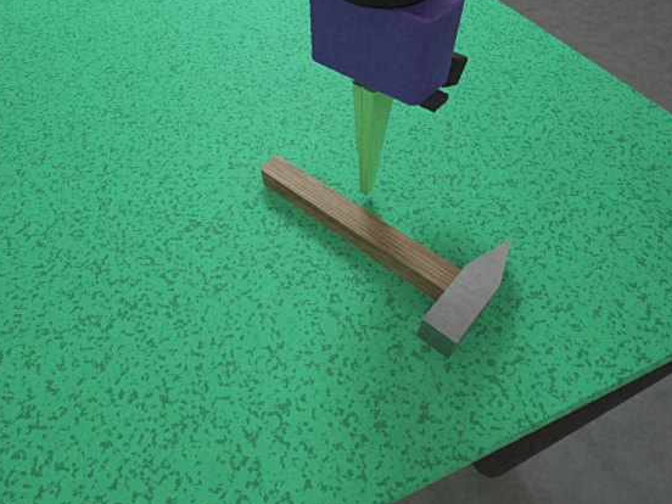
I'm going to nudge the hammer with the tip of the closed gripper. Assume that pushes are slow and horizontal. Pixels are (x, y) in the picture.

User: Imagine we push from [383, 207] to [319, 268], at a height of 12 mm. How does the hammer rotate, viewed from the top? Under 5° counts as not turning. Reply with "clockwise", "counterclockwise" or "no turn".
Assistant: counterclockwise
